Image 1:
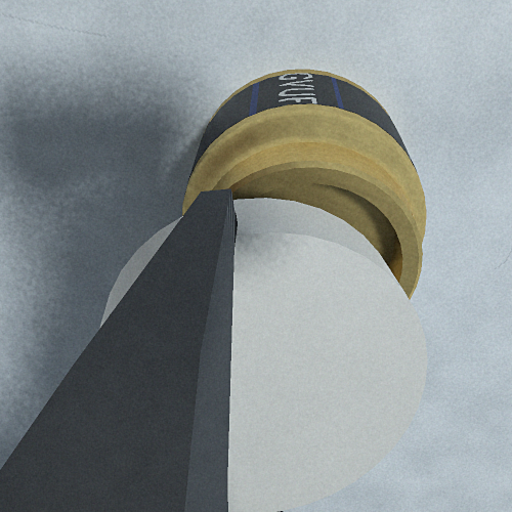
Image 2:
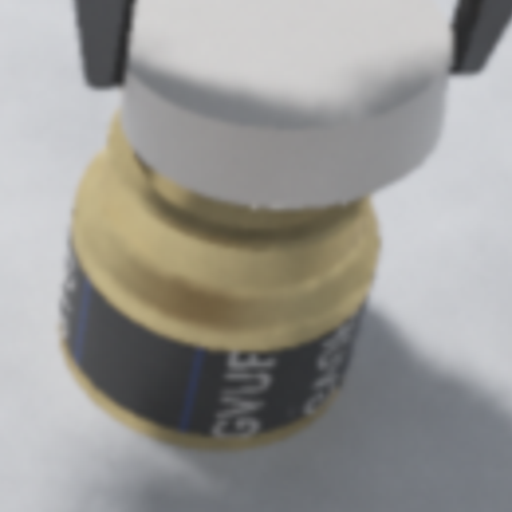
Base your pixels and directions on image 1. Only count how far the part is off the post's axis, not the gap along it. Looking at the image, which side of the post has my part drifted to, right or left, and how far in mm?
Left, 9.5 mm

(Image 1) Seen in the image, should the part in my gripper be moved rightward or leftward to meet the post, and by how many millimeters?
Rightward, 9.5 mm

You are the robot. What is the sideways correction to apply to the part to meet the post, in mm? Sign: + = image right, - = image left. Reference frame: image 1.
+9.5 mm

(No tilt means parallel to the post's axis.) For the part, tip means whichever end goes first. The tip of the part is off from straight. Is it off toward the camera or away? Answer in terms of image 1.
away

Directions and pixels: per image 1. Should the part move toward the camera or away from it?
toward

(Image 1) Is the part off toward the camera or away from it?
away

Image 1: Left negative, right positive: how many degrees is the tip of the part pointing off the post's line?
-7°

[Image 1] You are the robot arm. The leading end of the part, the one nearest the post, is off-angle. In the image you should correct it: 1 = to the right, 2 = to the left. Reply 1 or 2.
1

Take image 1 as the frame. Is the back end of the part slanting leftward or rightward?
It slants rightward.
